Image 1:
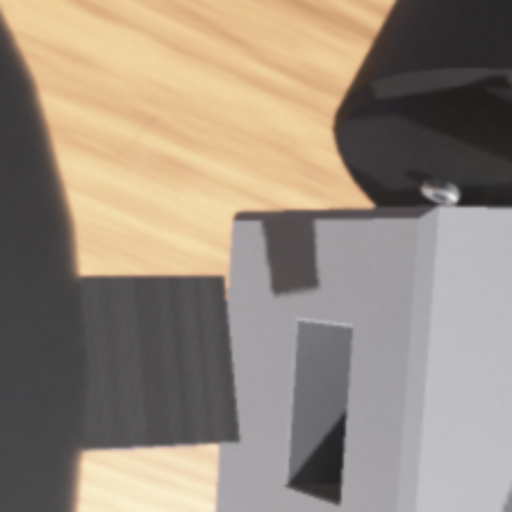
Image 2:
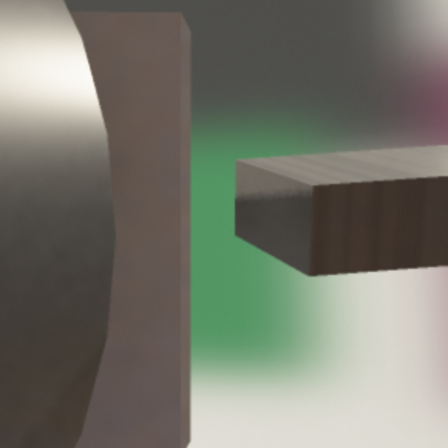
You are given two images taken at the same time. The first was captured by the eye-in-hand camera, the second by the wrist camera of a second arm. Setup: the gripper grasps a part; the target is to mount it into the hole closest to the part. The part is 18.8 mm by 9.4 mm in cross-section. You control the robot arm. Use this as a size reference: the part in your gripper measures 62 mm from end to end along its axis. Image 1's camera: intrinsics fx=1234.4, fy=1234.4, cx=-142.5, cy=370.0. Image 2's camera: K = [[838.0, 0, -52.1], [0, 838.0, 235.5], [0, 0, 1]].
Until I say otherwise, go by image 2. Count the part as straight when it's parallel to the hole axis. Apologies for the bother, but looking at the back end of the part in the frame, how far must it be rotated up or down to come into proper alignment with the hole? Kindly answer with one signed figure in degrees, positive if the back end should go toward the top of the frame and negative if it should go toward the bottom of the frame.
-4°
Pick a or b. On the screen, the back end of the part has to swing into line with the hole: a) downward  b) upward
a
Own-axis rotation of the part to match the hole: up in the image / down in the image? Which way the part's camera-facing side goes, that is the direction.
up
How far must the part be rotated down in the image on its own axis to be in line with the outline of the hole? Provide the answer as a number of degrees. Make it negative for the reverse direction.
-13
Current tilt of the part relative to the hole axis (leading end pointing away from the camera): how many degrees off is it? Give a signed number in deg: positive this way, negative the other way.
-1
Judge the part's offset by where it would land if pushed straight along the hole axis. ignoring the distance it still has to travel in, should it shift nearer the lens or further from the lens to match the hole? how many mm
further from the lens, 5.4 mm
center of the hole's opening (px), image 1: (316, 409)
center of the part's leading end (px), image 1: (208, 363)
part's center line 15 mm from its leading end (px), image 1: (92, 366)
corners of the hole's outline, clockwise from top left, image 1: (295, 320), (350, 327), (338, 502), (285, 484)
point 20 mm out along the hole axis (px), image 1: (162, 410)
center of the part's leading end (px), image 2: (269, 213)
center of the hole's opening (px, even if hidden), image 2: (129, 210)
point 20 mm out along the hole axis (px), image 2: (298, 210)
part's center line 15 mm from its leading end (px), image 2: (400, 203)
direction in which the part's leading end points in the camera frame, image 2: [-1.00, 0.07, -0.05]
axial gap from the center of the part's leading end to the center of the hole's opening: 0.0143 m
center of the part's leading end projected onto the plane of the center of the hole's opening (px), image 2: (141, 212)
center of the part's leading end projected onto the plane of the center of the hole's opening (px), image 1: (317, 363)
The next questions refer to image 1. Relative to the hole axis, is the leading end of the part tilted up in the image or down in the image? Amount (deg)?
up, 2°
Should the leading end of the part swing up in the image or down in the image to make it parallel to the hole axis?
down
